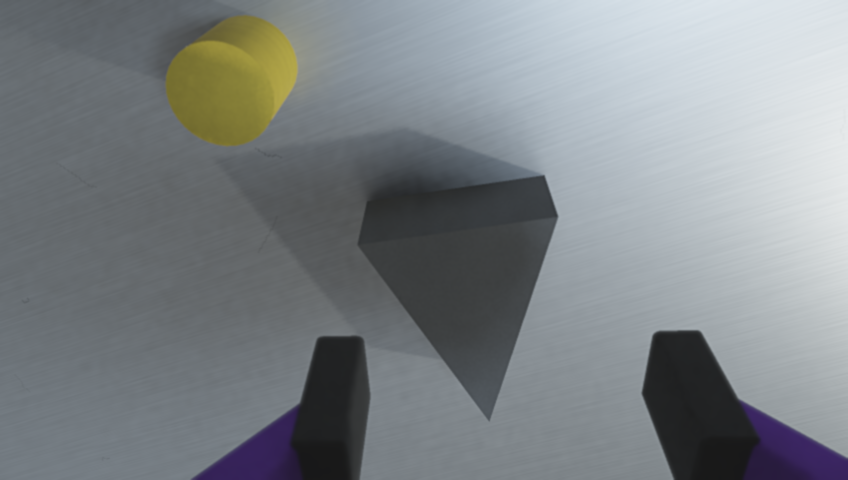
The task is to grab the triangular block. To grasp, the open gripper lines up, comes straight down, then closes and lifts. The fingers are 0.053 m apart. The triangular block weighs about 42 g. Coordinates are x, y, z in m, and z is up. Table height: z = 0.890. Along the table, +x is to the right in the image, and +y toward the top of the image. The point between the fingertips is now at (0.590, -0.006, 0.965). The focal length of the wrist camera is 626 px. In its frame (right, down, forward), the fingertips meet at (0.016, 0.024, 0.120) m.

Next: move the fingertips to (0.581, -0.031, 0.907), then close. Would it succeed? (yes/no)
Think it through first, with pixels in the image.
Open fingertips: (362, 293) and (543, 289)
Their height above the table: 0.017 m
Way in: clear.
The fingers overlap it by 0.008 m from their tips.
Width at the pads: 0.039 m
Once gripped, the pads press on it about 20° from head-on.
Weight: about 42 g
Center of mass: (467, 278), 0.002 m horizontally from the middle of where it's gripped
The pads can hold that.
Answer: yes

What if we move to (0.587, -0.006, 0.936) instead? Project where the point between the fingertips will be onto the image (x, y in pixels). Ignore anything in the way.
(480, 278)

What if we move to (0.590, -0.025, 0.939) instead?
(490, 350)

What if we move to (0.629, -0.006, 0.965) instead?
(709, 369)

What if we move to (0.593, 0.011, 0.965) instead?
(531, 293)

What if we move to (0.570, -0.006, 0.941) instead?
(408, 290)

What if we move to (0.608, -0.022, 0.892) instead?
(540, 241)

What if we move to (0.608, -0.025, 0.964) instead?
(585, 432)

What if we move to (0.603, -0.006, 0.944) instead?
(555, 300)
